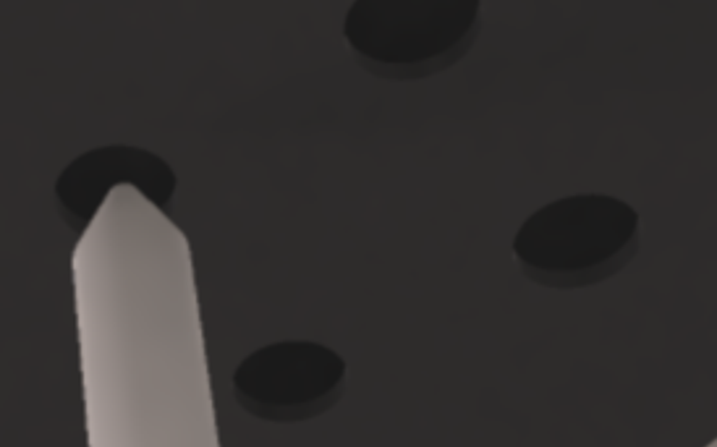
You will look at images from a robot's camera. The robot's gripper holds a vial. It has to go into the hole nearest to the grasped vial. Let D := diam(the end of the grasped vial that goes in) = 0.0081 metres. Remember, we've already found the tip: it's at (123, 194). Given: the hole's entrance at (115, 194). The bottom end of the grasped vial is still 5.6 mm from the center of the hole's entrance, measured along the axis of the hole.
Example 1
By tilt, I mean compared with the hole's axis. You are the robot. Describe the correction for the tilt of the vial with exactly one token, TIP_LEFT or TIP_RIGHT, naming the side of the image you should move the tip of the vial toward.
TIP_RIGHT
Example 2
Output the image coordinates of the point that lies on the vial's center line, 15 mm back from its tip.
(139, 331)
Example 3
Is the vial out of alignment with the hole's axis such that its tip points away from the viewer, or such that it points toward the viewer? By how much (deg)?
1 deg away
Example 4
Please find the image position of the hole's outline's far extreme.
(117, 241)
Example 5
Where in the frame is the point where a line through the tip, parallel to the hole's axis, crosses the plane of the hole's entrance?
(121, 147)
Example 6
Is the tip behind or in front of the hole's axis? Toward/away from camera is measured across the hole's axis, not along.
in front
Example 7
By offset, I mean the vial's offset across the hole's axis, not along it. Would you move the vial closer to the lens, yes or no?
No
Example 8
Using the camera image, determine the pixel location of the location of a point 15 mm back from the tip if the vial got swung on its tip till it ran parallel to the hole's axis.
(128, 335)
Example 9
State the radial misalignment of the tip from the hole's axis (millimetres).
5
